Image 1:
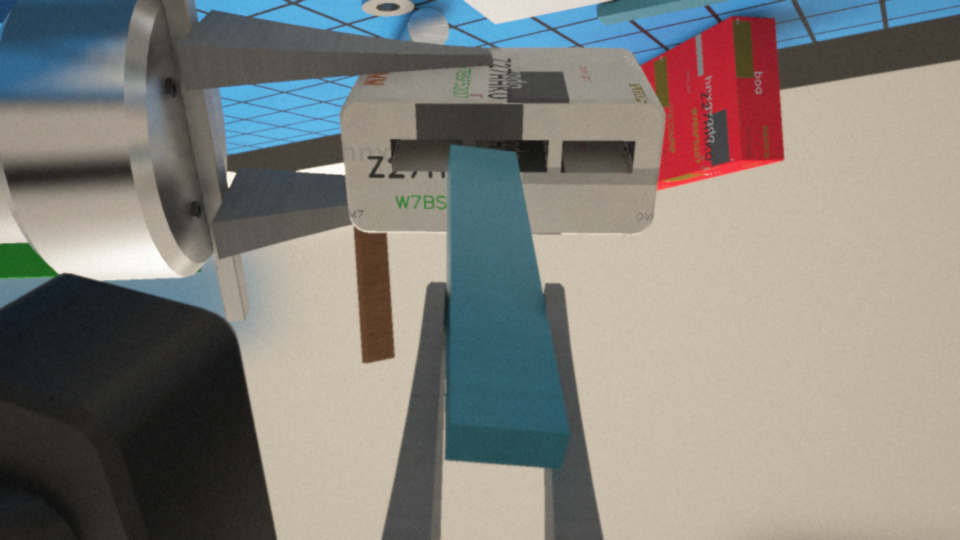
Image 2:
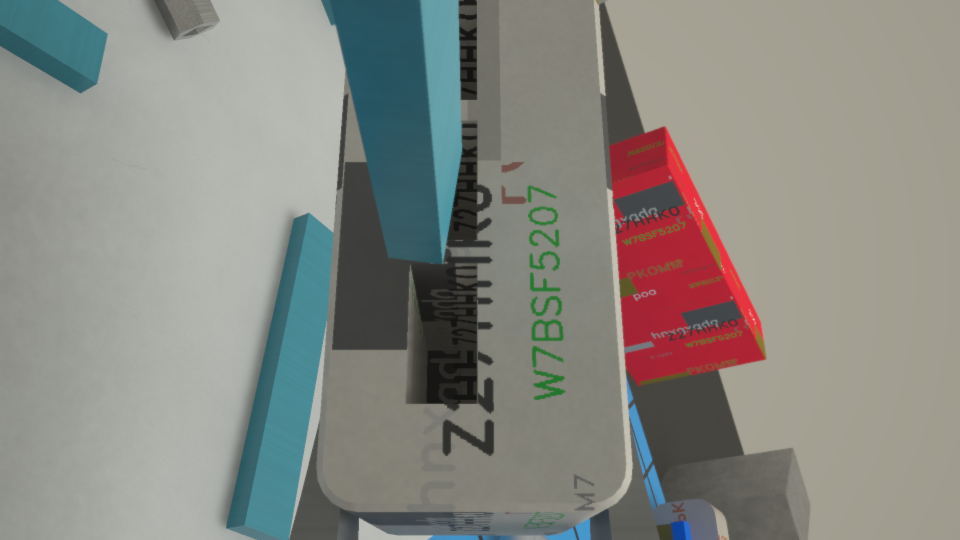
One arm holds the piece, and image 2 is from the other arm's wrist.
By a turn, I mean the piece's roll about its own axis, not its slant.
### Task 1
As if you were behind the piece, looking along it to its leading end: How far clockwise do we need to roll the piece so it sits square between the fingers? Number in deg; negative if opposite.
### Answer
-7.7
